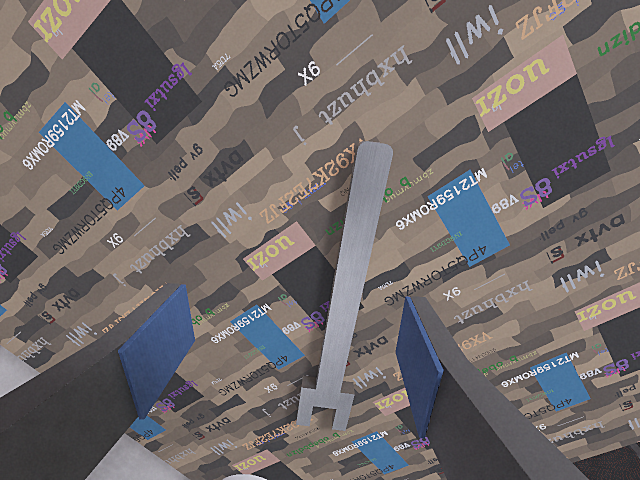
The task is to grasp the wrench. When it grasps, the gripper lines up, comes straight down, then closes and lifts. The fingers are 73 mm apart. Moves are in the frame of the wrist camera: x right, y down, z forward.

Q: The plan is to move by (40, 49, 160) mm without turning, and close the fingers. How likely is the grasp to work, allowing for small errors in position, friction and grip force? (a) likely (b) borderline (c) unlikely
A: a

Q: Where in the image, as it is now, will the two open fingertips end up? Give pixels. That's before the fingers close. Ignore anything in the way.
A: (314, 319) and (393, 324)
